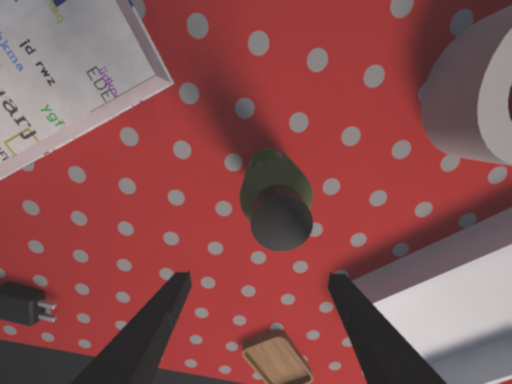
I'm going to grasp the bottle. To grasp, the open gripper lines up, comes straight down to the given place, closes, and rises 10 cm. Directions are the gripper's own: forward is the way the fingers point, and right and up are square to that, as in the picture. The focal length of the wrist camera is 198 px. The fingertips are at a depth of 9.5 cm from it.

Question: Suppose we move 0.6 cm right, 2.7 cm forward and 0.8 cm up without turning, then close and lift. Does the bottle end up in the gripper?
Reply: No
